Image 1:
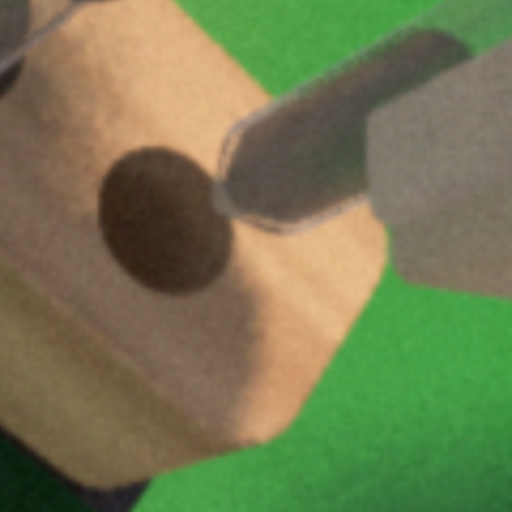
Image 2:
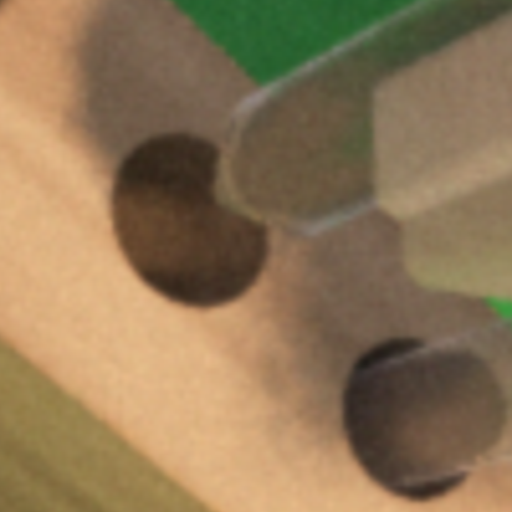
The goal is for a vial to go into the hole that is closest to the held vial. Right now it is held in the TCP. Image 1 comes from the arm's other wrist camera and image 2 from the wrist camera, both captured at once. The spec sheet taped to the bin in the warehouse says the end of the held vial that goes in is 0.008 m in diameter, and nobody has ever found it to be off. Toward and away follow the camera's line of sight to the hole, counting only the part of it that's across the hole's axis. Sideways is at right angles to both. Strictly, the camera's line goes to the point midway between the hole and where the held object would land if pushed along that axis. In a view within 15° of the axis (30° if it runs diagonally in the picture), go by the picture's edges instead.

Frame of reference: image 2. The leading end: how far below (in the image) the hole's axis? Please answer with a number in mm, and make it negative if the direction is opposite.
-0.5

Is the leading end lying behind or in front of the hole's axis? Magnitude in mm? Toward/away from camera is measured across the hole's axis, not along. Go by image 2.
In front, 0.9 mm

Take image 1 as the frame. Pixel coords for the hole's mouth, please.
[167, 221]

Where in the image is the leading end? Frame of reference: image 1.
[224, 200]

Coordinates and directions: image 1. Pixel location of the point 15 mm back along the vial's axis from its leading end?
[334, 143]

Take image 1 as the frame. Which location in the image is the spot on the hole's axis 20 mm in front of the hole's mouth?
[307, 147]

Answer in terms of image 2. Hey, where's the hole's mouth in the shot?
[191, 221]

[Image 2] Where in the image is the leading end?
[229, 192]

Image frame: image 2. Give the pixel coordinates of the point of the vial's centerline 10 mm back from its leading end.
[316, 148]

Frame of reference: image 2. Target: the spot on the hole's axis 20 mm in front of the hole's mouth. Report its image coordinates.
[362, 136]

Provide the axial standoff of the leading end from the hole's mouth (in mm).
6.7 mm

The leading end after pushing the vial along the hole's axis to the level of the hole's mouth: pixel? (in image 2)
[176, 218]

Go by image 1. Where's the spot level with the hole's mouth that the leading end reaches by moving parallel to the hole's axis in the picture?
[180, 223]

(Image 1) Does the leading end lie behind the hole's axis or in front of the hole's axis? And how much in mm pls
Behind, 0.9 mm

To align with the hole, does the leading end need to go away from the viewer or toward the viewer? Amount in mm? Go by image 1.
Toward, 0.9 mm
